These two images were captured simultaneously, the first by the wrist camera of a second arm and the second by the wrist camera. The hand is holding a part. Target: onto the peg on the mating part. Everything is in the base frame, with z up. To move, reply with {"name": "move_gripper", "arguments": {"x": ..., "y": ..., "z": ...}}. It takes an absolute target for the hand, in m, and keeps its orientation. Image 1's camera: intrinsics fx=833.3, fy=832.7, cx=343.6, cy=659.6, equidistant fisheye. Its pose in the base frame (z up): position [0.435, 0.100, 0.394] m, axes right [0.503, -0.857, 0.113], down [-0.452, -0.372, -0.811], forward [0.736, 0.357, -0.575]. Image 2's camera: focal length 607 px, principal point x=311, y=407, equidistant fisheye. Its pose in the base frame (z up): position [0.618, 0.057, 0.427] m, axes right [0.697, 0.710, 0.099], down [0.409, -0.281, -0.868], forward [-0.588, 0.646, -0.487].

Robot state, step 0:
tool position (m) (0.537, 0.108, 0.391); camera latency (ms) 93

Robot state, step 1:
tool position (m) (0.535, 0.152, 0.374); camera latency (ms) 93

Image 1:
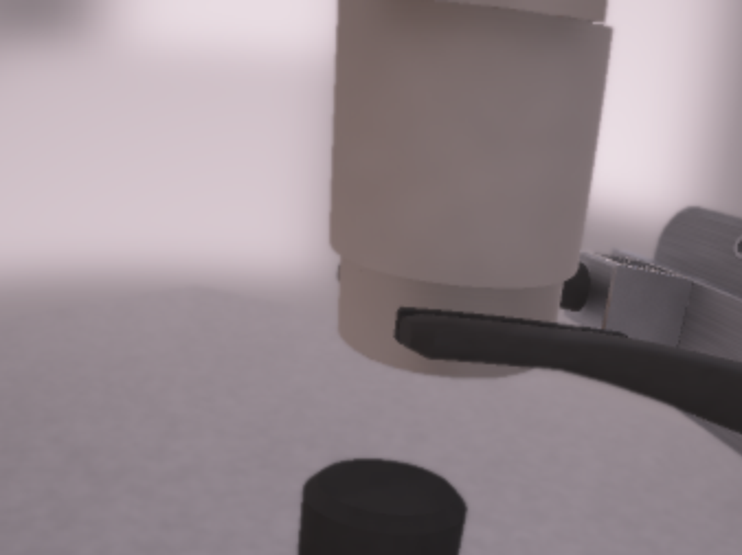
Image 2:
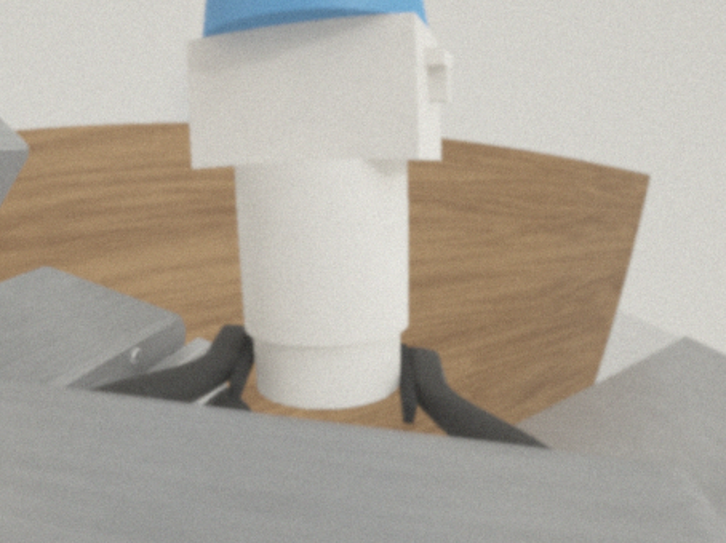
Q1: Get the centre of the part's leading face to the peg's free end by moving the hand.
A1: {"name": "move_gripper", "arguments": {"x": 0.532, "y": 0.156, "z": 0.350}}
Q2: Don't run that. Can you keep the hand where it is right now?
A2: {"name": "move_gripper", "arguments": {"x": 0.535, "y": 0.152, "z": 0.374}}
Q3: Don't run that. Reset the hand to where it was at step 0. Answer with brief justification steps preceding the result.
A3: Now at (0.535, 0.152, 0.374)
Move by (0.002, -0.044, 0.017)
x: 0.535 + 0.002 = 0.537
y: 0.152 - 0.044 = 0.108
z: 0.374 + 0.017 = 0.391
Answer: {"name": "move_gripper", "arguments": {"x": 0.537, "y": 0.108, "z": 0.391}}
